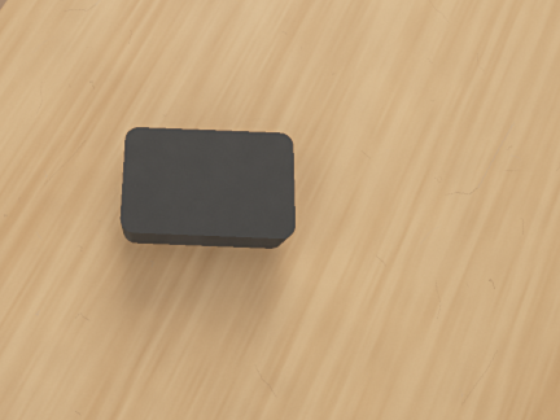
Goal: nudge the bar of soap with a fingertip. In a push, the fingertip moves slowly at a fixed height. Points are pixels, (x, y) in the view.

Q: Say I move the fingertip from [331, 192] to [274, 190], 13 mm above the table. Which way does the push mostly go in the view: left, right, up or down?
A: left

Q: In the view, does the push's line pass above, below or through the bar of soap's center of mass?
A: Through it

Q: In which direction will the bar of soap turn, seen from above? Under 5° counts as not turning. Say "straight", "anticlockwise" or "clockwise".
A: straight
